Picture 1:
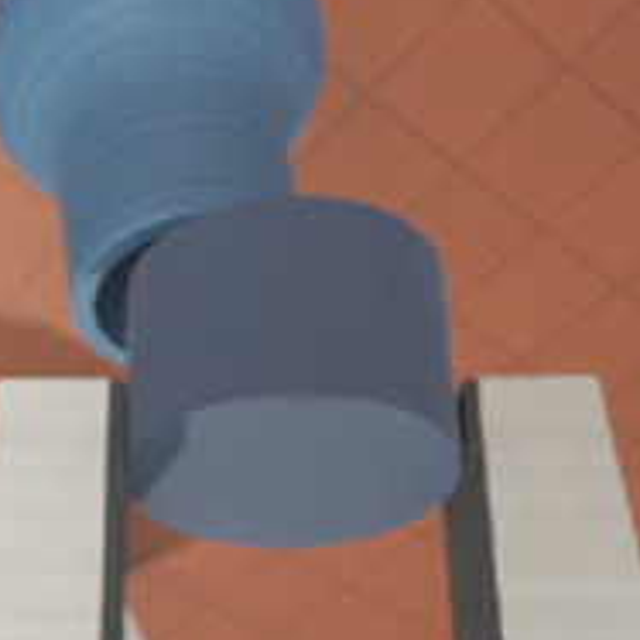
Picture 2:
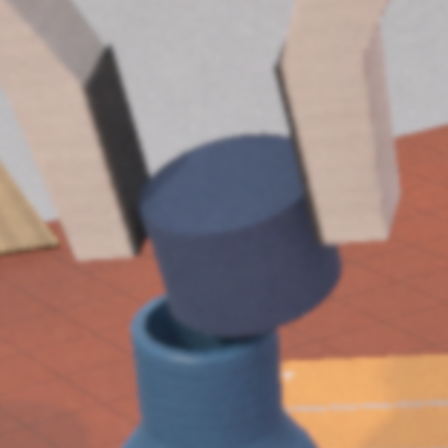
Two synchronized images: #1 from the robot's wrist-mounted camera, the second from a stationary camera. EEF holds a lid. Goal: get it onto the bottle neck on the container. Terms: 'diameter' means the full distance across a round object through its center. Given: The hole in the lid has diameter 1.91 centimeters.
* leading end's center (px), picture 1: [283, 292]
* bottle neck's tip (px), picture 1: [193, 298]
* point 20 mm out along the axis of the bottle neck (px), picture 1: [235, 528]
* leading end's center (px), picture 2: [255, 284]
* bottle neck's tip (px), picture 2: [204, 319]
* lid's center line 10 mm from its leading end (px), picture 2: [237, 215]
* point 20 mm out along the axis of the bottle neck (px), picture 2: [191, 172]
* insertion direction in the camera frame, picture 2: [0.08, 0.86, 0.51]
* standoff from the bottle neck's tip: 3.4 mm
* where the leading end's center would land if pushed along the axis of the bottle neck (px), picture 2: [257, 308]
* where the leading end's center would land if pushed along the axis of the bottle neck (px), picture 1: [275, 256]
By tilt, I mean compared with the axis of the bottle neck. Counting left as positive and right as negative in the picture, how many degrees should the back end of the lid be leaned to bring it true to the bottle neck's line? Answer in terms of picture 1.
-9°
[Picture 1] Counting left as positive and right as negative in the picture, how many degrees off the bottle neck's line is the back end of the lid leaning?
9°
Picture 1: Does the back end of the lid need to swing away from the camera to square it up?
No
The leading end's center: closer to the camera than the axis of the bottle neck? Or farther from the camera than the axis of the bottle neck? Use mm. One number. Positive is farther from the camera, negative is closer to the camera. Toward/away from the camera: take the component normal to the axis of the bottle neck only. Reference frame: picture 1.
-2.5
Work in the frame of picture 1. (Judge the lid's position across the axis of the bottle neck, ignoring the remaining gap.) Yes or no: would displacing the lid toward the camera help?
No
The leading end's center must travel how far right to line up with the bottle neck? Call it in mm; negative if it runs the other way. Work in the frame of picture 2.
-6.6
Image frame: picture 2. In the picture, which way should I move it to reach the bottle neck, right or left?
left
